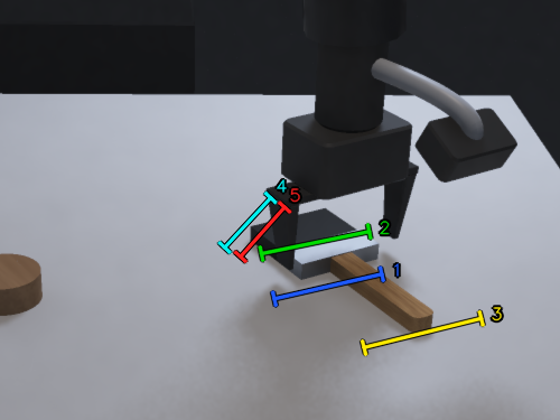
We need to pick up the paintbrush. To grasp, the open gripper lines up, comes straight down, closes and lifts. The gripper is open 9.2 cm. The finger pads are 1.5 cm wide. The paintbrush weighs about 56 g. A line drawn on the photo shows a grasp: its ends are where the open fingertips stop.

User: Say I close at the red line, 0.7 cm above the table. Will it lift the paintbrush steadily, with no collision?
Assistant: No.
